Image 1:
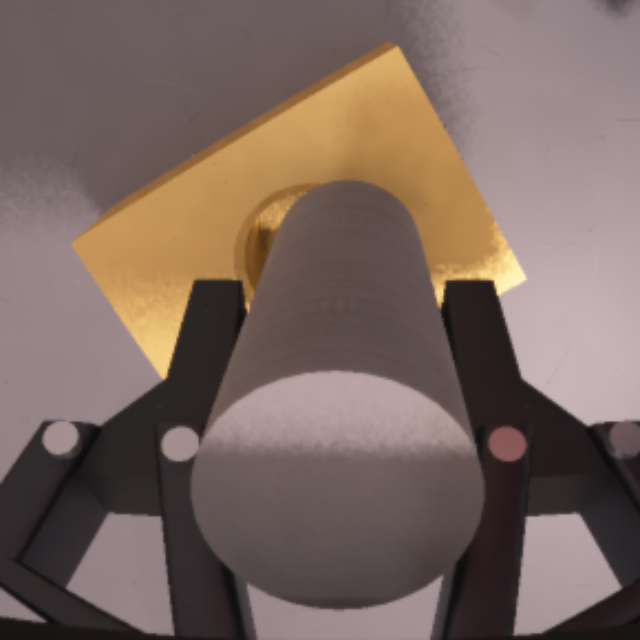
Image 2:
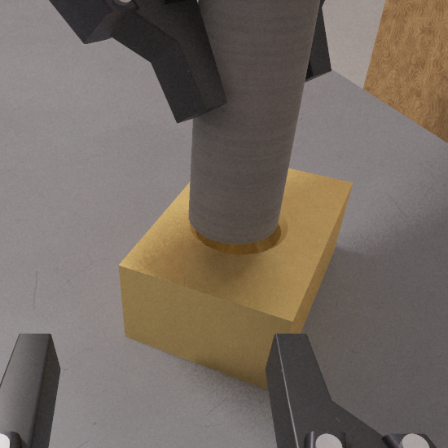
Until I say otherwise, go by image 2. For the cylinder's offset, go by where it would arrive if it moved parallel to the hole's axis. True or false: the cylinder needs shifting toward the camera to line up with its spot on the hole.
False

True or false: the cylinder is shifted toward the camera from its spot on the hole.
True

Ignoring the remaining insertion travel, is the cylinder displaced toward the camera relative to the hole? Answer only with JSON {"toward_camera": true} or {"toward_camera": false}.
{"toward_camera": true}

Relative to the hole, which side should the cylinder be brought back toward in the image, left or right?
Right

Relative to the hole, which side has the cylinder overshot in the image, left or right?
Left

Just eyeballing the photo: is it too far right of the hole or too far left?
It's too far left.
